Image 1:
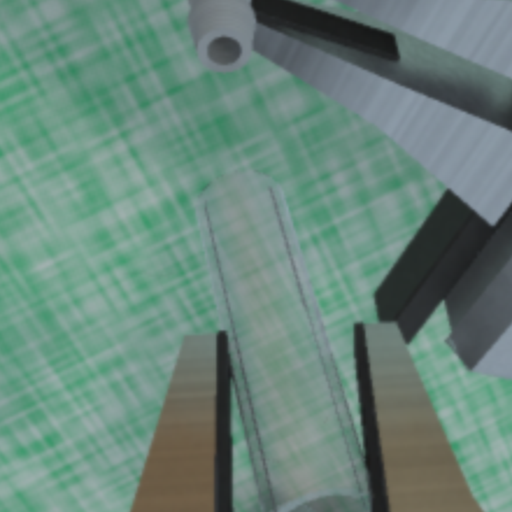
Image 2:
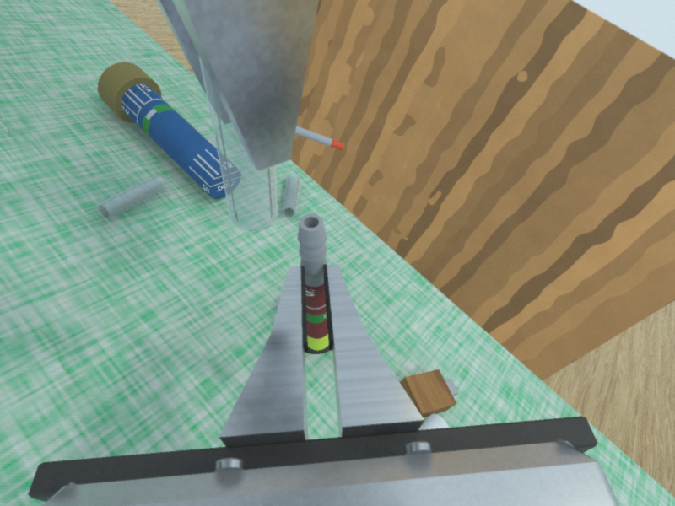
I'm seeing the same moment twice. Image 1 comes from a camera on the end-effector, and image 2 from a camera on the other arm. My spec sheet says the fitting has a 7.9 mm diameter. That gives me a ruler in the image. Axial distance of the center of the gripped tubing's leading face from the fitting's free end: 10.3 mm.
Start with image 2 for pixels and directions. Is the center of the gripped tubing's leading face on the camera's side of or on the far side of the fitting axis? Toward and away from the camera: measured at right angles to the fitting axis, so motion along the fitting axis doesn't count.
camera's side
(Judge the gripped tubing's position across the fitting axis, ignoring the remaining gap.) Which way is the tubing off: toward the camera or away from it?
Toward the camera, 4.9 mm.
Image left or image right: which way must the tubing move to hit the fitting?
Image right
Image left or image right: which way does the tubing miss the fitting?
Image left
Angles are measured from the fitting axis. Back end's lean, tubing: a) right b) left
a
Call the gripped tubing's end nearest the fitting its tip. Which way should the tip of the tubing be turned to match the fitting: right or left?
Right
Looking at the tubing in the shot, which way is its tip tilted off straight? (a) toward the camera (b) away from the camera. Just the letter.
b
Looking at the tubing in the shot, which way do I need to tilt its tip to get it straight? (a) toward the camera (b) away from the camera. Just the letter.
a
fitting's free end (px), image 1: [224, 50]
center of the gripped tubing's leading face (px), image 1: [239, 203]
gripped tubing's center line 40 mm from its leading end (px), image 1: [313, 485]
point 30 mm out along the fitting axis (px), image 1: [241, 242]
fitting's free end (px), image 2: [311, 222]
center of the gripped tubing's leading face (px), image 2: [253, 213]
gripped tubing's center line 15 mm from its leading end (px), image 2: [248, 164]
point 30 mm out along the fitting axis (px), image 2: [305, 118]
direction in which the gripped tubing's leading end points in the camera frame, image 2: [-0.10, 0.57, 0.82]
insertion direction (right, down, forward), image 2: [-0.01, 0.63, 0.77]
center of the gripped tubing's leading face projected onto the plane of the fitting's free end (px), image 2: [260, 243]
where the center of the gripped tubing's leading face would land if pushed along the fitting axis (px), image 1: [234, 145]
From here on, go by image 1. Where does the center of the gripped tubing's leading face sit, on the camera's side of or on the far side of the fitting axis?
far side
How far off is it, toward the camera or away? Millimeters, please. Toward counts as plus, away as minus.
-14.3 mm
